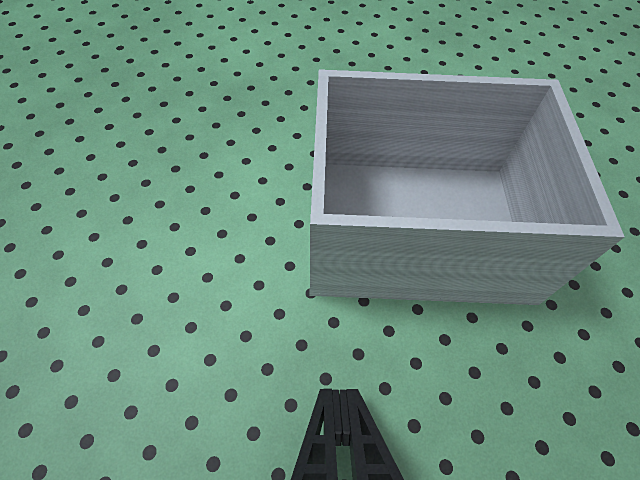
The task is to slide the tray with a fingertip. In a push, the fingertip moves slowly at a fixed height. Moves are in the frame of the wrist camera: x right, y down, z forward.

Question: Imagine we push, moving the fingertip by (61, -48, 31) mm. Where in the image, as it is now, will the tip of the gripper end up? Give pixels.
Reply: (476, 255)

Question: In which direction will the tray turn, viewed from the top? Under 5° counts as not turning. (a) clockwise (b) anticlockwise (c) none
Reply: b
